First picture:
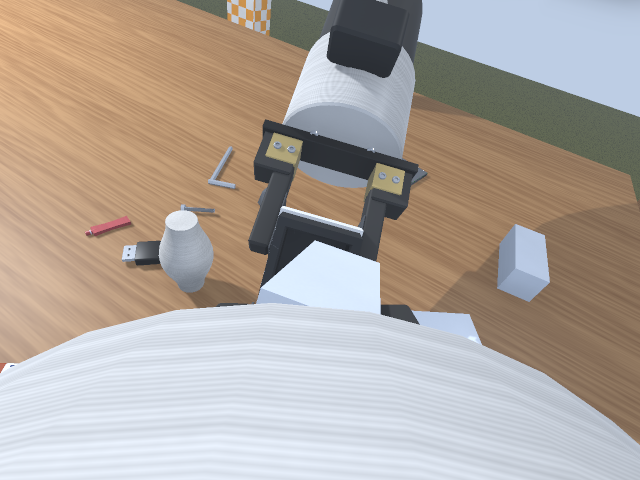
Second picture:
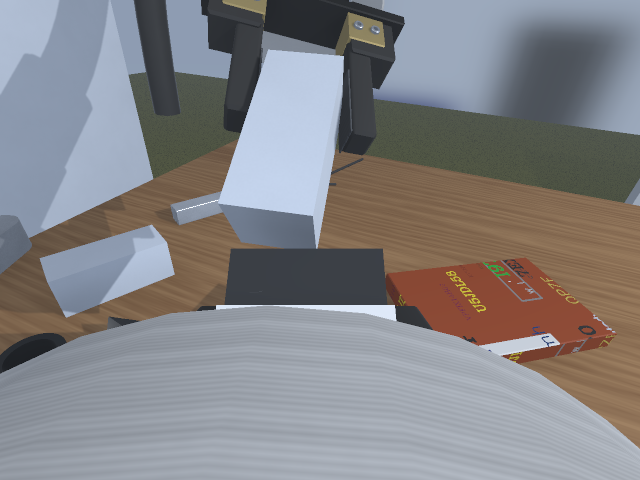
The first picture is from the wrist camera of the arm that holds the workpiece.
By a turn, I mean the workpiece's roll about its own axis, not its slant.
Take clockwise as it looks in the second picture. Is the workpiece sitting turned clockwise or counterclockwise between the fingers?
Counterclockwise
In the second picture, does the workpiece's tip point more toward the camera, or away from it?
Toward
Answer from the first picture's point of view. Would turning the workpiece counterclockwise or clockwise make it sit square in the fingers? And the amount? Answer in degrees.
18° counterclockwise
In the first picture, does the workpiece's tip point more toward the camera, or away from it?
Away
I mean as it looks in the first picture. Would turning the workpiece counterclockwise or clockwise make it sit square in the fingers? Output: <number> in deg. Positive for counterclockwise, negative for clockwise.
18
